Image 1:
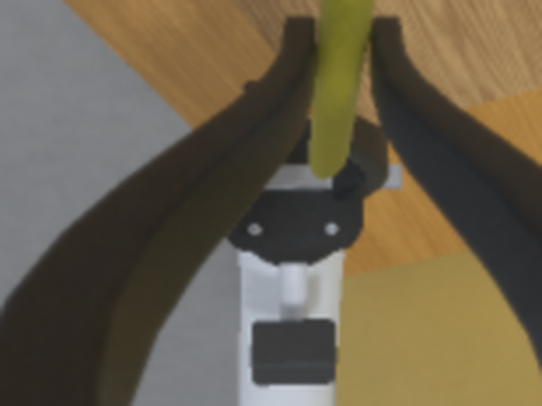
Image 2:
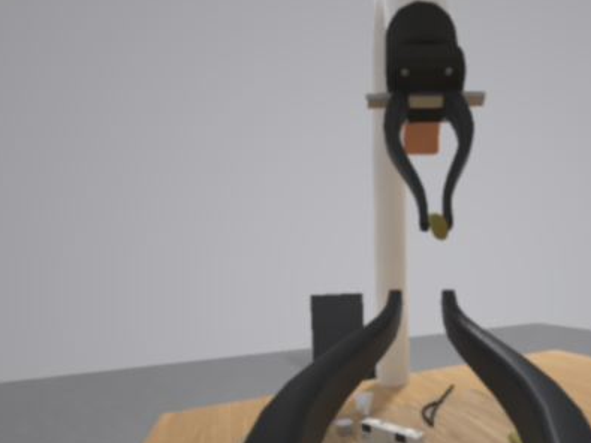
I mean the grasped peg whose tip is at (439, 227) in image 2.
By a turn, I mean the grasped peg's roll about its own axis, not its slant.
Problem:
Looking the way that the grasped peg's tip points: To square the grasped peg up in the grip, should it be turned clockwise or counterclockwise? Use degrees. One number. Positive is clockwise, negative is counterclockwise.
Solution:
-20
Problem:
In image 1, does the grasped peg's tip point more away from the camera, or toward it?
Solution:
away
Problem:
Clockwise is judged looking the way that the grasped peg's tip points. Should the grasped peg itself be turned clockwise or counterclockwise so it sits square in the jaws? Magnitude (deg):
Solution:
20° counterclockwise
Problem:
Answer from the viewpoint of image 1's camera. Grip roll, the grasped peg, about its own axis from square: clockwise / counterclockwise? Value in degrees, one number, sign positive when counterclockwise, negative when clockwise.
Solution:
-20
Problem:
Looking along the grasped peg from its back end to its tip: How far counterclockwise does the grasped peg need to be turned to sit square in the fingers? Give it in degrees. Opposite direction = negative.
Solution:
20
